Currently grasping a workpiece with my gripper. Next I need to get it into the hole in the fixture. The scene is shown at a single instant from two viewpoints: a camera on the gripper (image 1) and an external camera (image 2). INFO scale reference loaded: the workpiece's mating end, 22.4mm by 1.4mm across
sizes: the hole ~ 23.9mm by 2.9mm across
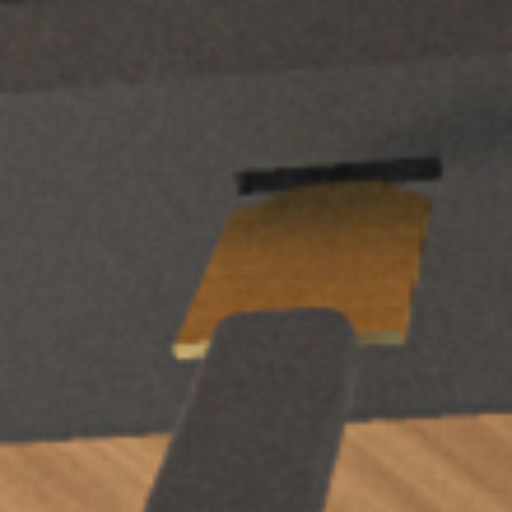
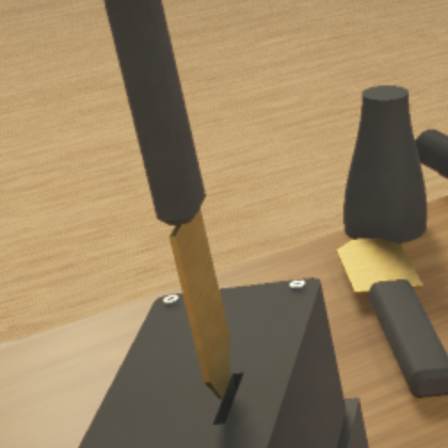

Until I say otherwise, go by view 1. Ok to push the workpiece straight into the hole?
Yes. It's lined up and straight, so slide it straight in.
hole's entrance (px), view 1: (338, 175)
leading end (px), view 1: (339, 186)
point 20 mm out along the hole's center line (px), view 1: (316, 243)
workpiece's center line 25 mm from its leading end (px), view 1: (311, 273)
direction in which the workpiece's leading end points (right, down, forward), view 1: [0.09, -0.42, 0.91]
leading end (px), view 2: (224, 389)
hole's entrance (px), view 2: (228, 398)
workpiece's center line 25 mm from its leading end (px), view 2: (201, 289)
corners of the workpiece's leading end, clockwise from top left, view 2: (226, 380), (229, 380), (222, 399), (219, 399)
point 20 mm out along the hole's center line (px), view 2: (209, 318)
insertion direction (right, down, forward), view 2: [0.22, 0.86, 0.46]
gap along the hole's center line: 2.4 mm
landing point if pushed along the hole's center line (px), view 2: (226, 399)
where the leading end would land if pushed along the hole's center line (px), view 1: (341, 178)
